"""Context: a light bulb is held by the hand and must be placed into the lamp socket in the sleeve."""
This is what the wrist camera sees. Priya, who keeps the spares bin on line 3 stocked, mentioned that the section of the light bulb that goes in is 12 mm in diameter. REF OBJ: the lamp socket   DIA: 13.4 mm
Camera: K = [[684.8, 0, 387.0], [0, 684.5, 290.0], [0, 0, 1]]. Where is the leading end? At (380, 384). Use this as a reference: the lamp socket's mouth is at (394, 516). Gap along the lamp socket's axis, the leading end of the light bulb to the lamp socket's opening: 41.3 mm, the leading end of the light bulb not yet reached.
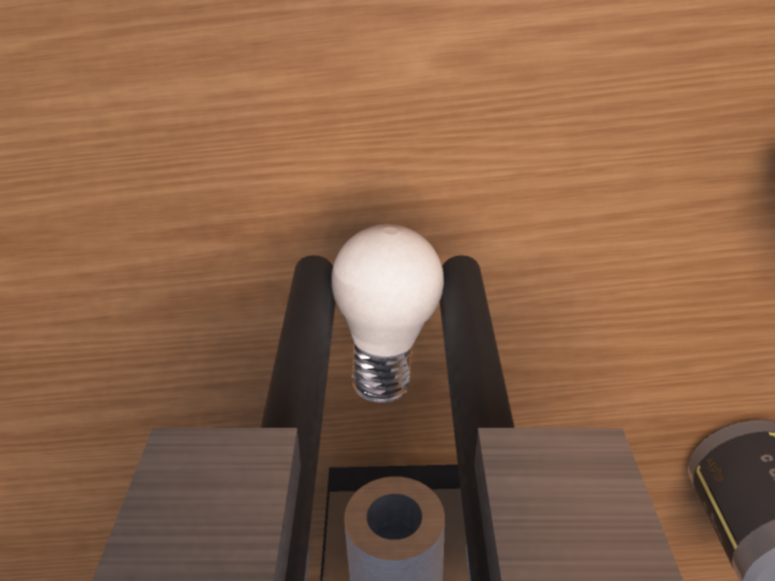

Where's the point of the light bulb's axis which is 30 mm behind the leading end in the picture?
(389, 258)
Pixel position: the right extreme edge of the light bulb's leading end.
(408, 385)
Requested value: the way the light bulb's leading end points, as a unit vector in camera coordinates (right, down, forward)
[-0.06, 0.85, 0.53]
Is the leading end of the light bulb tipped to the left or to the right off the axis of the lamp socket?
Left
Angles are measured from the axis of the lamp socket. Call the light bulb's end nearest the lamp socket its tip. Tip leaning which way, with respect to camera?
Toward the camera.
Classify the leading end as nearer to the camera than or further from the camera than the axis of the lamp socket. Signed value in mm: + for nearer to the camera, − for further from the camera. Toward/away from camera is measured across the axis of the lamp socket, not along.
-1
